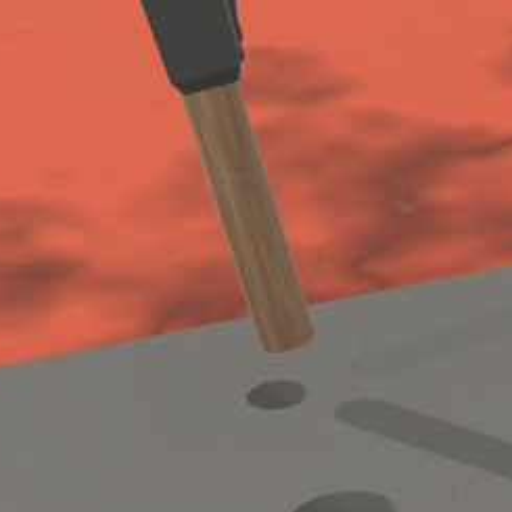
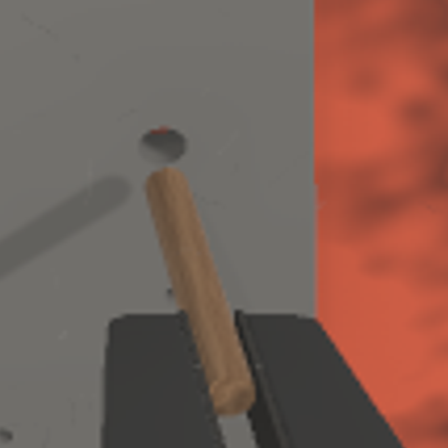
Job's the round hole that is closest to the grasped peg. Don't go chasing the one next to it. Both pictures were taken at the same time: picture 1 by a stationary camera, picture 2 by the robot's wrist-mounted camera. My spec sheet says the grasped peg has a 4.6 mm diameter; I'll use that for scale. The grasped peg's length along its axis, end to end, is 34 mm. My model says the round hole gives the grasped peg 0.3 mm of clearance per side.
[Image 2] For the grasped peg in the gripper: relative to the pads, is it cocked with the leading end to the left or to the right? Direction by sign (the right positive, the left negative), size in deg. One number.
0

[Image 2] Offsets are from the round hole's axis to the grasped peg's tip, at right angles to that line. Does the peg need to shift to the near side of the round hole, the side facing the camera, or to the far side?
near

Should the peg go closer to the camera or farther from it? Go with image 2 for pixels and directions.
Closer

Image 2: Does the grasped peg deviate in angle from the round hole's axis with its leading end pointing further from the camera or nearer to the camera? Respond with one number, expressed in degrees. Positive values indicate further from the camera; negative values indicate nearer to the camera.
8

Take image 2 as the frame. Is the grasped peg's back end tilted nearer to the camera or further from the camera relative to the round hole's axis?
nearer

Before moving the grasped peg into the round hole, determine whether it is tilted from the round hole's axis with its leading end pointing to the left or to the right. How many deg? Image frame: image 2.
6° left
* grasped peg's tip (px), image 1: (288, 340)
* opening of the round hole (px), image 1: (277, 394)
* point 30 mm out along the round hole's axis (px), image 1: (231, 46)
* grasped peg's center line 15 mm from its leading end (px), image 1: (234, 169)
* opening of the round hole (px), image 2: (162, 146)
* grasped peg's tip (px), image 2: (166, 186)
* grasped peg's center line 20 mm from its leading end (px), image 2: (200, 299)
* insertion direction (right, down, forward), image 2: [0.08, -0.68, 0.73]
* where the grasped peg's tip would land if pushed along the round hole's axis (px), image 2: (163, 157)
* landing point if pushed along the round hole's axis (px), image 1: (294, 391)

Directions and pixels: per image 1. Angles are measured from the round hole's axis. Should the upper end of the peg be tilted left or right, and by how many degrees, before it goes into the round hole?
Right, 9 degrees
